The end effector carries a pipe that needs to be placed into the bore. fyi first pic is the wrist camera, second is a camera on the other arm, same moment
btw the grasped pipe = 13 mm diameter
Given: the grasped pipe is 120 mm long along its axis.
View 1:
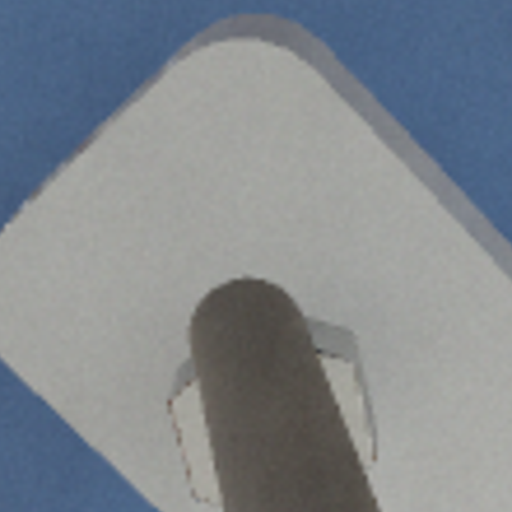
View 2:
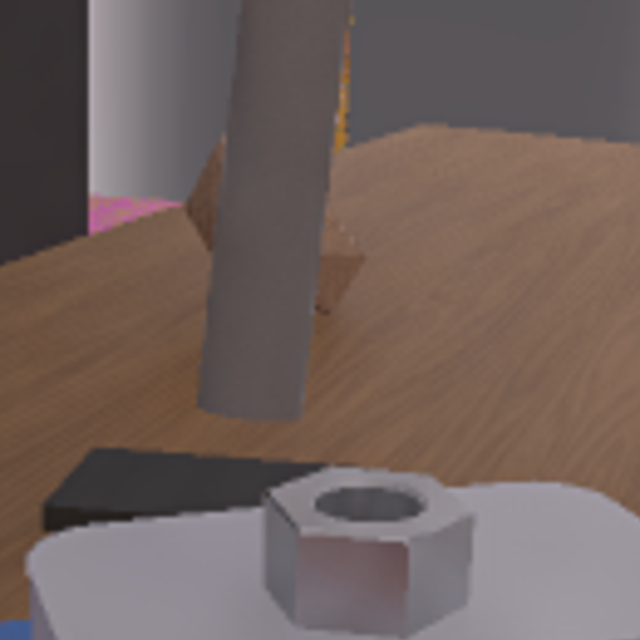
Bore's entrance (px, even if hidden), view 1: (272, 431)
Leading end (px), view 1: (246, 333)
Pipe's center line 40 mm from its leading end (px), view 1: (286, 465)
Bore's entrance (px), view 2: (368, 500)
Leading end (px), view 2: (249, 410)
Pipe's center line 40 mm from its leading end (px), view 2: (286, 82)
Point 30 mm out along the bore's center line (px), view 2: (379, 258)
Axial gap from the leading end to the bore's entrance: 9.9 mm
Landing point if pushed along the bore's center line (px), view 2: (248, 485)
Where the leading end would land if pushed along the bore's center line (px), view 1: (251, 309)
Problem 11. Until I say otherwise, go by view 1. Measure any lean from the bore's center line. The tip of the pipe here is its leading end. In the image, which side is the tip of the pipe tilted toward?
Left
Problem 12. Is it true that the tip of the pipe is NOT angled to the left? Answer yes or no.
no
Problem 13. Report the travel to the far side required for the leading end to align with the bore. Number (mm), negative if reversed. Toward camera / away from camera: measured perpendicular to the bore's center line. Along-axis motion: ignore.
14.6
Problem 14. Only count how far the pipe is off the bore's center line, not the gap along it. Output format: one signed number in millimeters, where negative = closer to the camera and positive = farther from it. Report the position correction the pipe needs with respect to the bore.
14.6
